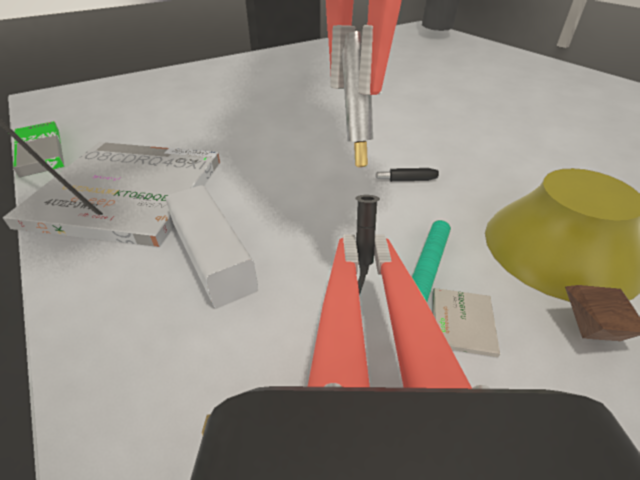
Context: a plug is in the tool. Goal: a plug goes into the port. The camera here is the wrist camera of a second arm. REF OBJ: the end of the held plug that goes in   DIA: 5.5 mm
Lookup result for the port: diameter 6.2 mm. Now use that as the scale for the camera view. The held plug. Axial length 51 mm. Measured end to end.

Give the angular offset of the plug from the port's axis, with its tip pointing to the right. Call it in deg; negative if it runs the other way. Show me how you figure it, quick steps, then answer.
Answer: Tip at (361, 166)
50 mm back along its center line: (355, 37)
If it were straight, that would be at (367, 34)
The difference has a component of 12.3 px to the left
At about 2.64 px/mm, that's 12.3 / 2.64 = 4.7 mm
Its back end leans asin(4.7 / 50) = 5° that way, so its tip points to the right
=> 5
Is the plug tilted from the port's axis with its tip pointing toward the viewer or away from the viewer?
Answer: Toward
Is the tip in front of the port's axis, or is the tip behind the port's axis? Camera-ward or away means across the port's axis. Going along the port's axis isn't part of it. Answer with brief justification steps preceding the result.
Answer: Tip at (361, 166), port at (367, 198)
Gap along the axis ≈ 14.8 mm
Pushed straight in, it lands at (360, 199)
Its miss has a component of 1.6 px toward the viewer
Scale that way ≈ 0.71 px/mm
Offset = 1.6 / 0.71 = 2.3 mm
=> In front
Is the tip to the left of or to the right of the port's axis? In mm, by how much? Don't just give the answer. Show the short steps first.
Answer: Tip at (361, 166), port at (367, 198)
Gap along the axis ≈ 14.8 mm
Pushed straight in, it lands at (360, 199)
Its miss has a component of 7.3 px to the left
Scale that way ≈ 2.26 px/mm
Offset = 7.3 / 2.26 = 3.2 mm
=> Left, 3.2 mm
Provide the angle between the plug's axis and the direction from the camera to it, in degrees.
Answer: 83°
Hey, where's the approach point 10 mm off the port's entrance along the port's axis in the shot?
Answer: (368, 176)
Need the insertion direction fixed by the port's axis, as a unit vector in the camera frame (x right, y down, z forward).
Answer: [0.00, 0.91, 0.42]
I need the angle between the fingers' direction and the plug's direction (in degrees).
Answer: 13°
